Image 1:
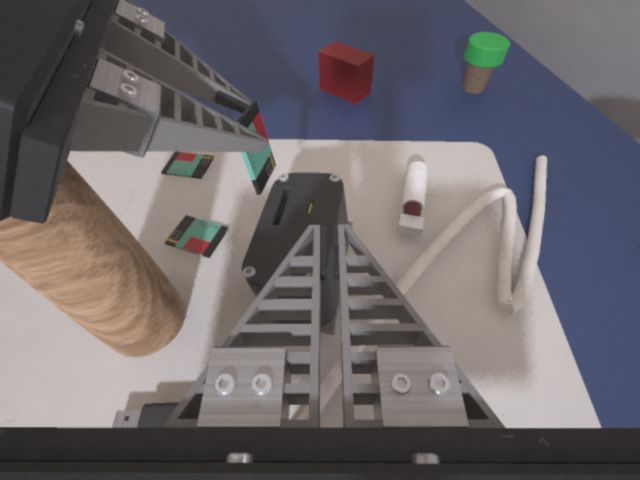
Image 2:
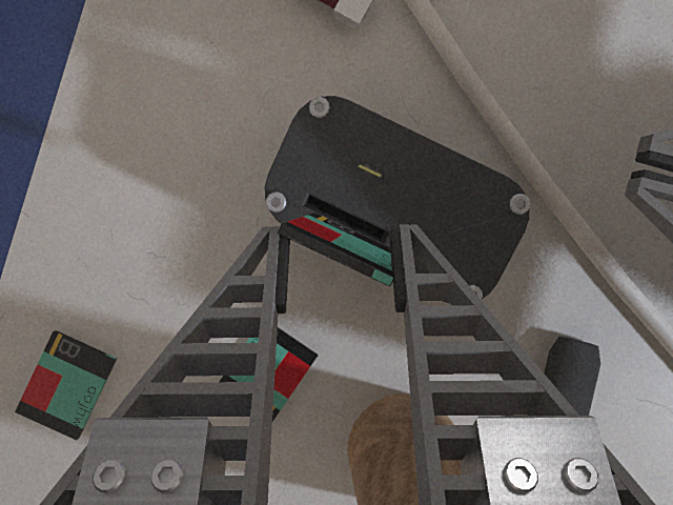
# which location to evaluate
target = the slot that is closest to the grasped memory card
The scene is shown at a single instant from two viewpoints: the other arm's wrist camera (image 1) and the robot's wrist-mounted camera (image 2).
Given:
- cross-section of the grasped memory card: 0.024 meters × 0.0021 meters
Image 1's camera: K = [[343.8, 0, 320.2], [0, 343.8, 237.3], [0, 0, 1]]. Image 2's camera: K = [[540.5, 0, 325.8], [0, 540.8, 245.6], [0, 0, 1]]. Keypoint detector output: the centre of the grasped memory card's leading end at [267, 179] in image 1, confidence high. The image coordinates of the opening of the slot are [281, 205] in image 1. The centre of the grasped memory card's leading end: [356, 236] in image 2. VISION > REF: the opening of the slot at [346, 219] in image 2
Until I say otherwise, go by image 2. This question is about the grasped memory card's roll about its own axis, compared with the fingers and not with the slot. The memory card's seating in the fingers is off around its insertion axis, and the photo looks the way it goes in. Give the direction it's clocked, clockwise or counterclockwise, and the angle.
clockwise, 25°
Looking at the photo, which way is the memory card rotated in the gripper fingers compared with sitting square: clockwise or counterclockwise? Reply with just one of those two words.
clockwise
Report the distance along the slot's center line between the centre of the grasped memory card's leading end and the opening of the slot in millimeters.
20.7 mm
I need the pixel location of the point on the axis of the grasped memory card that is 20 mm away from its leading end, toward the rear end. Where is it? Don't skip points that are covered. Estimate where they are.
[344, 247]
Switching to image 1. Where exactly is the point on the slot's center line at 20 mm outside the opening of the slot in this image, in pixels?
[271, 176]
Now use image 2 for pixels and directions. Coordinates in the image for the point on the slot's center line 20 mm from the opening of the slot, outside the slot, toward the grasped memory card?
[347, 226]
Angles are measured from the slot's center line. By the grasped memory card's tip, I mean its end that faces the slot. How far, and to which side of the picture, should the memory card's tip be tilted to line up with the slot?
9° to the left
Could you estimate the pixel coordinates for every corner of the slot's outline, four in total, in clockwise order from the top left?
[308, 194], [389, 232], [384, 244], [303, 206]
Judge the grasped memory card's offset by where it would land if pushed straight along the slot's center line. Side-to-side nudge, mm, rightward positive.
-2.3 mm
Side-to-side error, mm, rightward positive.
2.3 mm
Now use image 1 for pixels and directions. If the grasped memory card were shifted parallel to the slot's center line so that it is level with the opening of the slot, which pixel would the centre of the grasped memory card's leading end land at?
[277, 209]
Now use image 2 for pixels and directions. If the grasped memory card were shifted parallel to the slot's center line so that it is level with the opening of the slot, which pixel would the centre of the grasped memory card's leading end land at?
[354, 228]
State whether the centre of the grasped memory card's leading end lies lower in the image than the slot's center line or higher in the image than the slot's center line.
Lower
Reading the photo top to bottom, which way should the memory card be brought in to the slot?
Toward the top
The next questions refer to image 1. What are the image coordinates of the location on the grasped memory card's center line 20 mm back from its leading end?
[253, 140]
